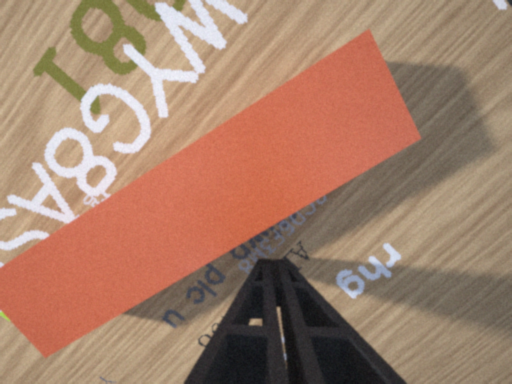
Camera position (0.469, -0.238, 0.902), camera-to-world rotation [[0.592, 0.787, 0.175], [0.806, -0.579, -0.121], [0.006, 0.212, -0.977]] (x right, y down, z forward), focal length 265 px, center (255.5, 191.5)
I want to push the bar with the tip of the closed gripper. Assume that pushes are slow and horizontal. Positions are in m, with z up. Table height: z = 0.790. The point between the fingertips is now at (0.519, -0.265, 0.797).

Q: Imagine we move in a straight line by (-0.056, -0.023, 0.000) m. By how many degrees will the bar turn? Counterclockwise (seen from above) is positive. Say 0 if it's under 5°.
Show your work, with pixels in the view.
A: The push goes from (272, 267) to (145, 196).
In the view, it goes mostly left.
The center of mass is at (195, 203). Projected to the push's height, it's at (200, 198).
The push's line passes below the center of mass.
Pushing left, below the center of mass, turns it clockwise.
Answer: -27

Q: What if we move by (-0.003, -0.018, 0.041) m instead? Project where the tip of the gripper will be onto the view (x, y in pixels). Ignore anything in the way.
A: (226, 362)
